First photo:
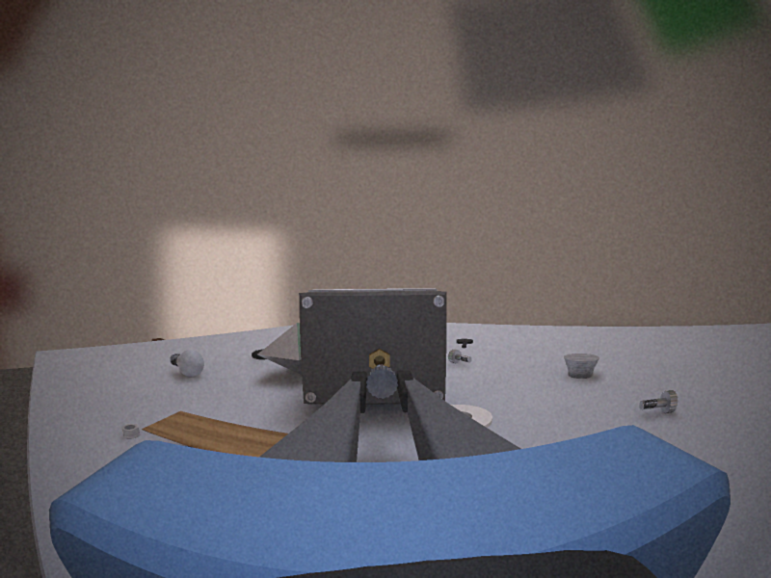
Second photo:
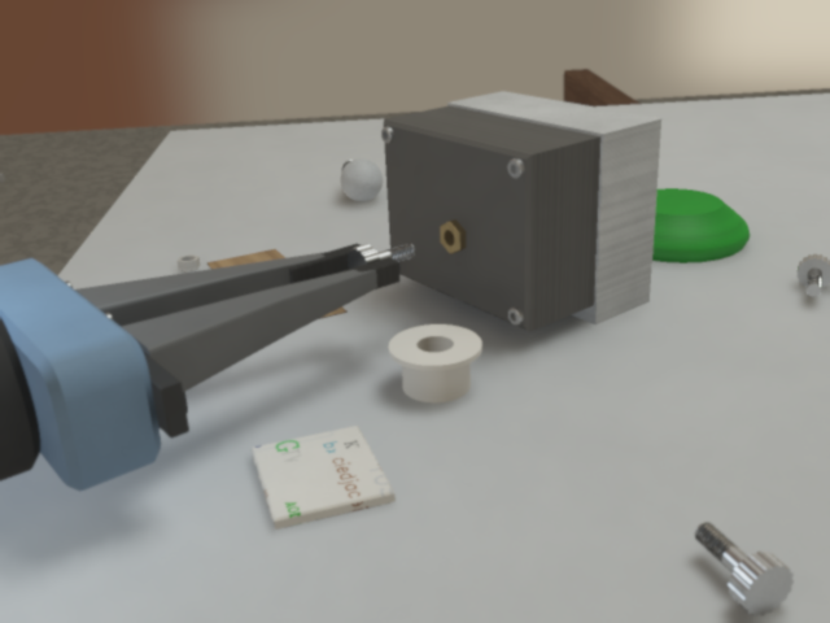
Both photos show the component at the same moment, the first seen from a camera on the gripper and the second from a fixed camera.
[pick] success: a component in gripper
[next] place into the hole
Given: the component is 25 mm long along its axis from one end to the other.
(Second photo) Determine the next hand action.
It's lined up and straight, so guide it straight in.
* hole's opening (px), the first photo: (379, 361)
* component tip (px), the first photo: (380, 369)
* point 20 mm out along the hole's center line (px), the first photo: (380, 369)
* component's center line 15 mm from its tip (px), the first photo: (381, 377)
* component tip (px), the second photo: (411, 250)
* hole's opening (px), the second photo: (449, 238)
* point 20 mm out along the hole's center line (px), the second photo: (409, 250)
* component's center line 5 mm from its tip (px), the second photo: (400, 253)
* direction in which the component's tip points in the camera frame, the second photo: [0.79, -0.28, 0.55]
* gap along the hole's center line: 19.6 mm
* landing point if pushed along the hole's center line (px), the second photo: (449, 238)
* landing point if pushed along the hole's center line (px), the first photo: (379, 361)
